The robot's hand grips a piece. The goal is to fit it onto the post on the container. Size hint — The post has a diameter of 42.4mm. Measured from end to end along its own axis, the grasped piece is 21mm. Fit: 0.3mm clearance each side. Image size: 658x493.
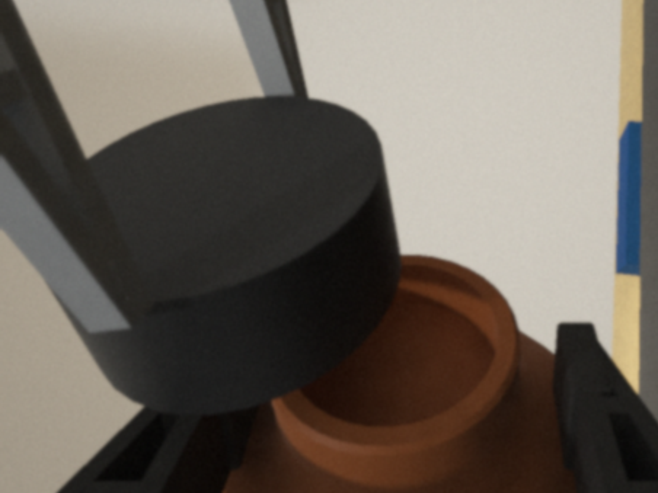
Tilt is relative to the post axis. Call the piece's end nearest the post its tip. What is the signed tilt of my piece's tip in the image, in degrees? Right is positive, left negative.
3.9°

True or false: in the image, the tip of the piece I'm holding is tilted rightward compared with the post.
True

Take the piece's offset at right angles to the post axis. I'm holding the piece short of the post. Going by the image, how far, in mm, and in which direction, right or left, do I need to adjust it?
20 mm, right

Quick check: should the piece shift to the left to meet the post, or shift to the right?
It should shift to the right.

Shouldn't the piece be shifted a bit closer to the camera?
Yes
